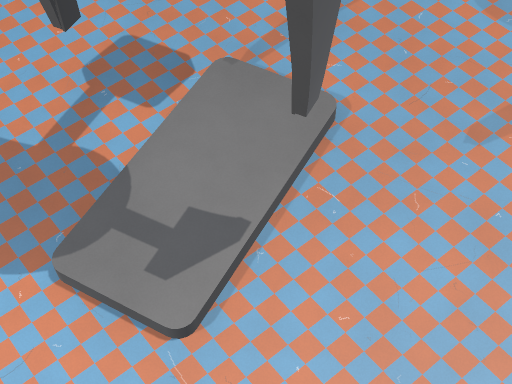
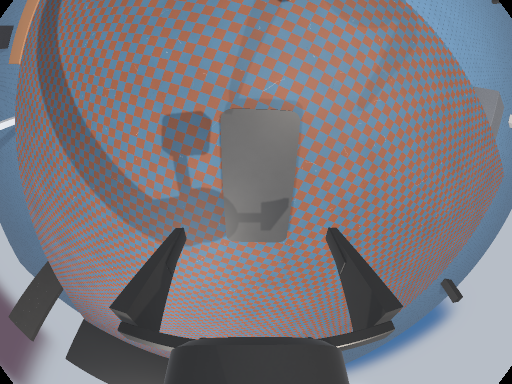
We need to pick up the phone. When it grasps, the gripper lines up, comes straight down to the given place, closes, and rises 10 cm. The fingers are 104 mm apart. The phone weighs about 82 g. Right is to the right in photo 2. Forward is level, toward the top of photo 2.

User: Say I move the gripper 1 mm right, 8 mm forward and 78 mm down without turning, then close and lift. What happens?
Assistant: It's held firmly, and lifts cleanly.
